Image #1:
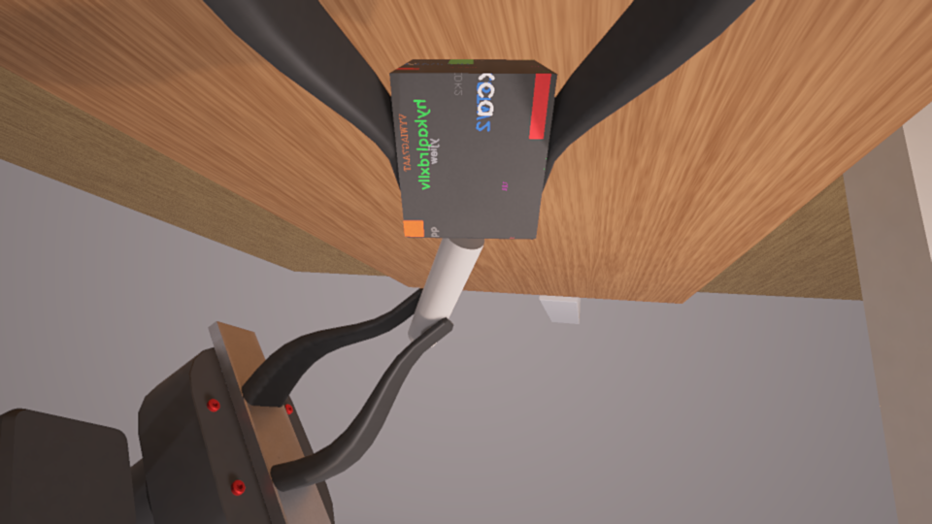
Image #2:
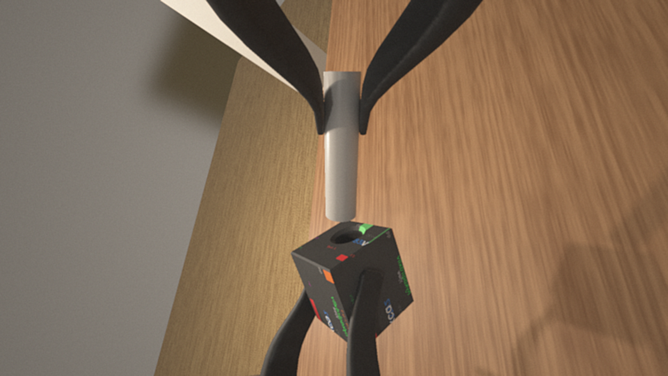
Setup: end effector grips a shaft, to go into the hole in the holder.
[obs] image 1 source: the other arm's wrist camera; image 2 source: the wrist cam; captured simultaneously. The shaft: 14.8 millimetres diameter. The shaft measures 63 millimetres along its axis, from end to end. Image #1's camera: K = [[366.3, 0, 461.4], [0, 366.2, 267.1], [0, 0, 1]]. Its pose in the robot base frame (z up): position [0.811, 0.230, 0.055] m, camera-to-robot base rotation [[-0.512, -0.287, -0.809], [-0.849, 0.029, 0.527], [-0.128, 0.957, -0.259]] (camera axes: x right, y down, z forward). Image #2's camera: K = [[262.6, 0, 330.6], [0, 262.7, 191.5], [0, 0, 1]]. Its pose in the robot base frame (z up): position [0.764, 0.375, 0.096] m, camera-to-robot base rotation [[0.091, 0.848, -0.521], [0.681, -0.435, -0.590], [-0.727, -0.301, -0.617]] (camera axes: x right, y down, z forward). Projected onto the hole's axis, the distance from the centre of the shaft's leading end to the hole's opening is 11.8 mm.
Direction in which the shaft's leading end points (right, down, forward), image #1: [0.31, -0.68, -0.66]
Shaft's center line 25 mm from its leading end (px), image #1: (445, 281)
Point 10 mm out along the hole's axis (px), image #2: (341, 216)
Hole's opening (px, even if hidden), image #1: (470, 203)
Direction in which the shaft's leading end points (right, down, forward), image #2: [0.00, 0.92, 0.40]

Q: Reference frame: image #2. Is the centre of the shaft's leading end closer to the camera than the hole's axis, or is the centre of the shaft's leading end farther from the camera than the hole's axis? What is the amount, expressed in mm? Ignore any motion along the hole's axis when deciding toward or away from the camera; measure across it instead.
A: 1.7 mm closer
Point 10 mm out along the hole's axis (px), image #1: (469, 229)

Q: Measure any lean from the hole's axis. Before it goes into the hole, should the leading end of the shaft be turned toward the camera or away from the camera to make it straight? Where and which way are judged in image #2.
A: toward
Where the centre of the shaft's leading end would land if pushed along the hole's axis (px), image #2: (348, 235)
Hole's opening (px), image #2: (347, 234)
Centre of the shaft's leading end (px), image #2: (340, 214)
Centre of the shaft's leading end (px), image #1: (465, 235)
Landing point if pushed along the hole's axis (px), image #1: (465, 204)

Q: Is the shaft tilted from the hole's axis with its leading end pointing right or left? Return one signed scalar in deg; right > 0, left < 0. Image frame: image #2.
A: -17

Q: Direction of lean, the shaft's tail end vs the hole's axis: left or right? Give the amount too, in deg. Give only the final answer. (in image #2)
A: 17 deg right
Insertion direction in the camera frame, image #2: [0.32, 0.92, 0.23]
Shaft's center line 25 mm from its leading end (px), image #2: (341, 165)
